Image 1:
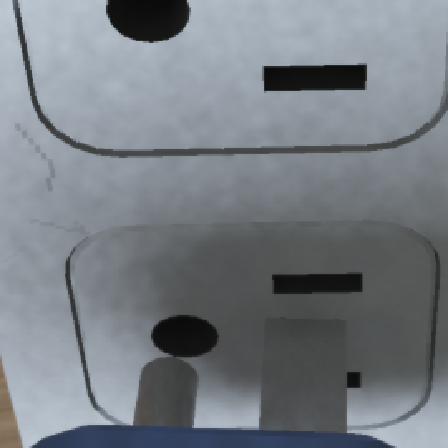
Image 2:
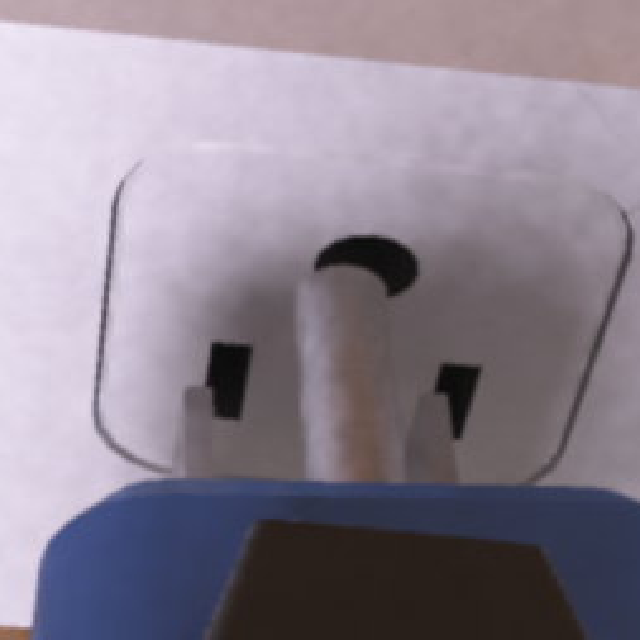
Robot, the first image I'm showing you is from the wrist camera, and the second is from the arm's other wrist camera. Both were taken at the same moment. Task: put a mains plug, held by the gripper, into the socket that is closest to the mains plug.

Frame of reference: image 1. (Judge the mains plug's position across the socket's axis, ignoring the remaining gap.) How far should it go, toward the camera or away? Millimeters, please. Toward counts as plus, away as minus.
+2 mm

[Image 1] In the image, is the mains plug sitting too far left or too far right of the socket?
Left

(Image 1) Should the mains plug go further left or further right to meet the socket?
right

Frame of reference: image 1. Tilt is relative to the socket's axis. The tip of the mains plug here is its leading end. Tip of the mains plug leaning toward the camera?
No

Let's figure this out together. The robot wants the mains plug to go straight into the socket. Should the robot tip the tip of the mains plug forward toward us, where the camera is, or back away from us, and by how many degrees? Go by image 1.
Forward toward us, 5 degrees.

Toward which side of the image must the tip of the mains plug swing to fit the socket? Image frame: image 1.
Left

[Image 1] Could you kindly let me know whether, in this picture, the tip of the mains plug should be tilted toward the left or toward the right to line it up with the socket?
The tip should be tilted toward the left.

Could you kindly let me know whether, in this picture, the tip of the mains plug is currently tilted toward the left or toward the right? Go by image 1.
The tip is tilted toward the right.
